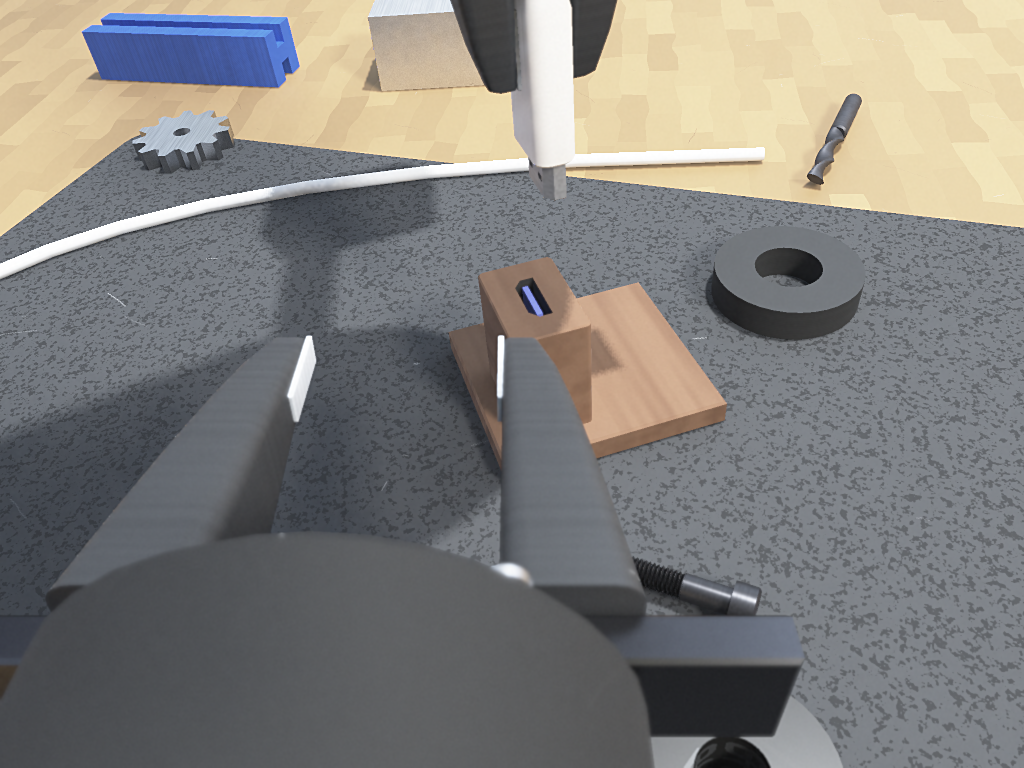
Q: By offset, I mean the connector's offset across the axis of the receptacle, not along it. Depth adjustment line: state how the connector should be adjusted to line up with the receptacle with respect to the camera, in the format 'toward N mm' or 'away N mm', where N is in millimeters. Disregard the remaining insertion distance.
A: toward 7.0 mm
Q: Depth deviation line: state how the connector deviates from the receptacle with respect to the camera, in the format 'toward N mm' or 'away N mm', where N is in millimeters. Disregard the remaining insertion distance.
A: away 7.0 mm
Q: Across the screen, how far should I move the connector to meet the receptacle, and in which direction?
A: 4.8 mm to the left
